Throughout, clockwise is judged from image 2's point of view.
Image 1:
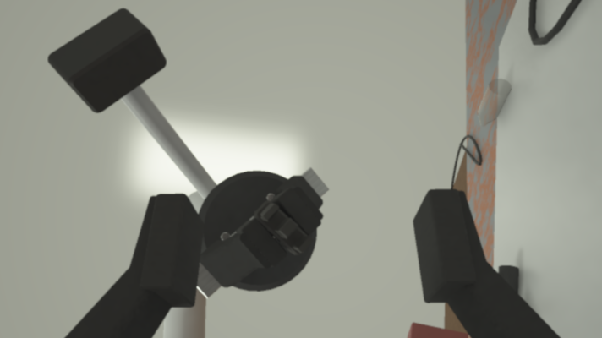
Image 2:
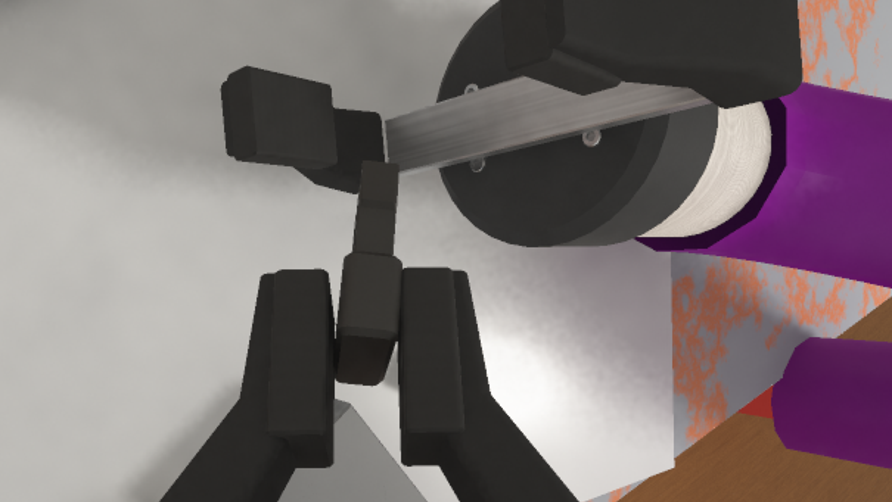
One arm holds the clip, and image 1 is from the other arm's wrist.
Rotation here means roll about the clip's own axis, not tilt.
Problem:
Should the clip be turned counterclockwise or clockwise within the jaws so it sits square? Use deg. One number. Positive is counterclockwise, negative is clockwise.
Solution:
+5
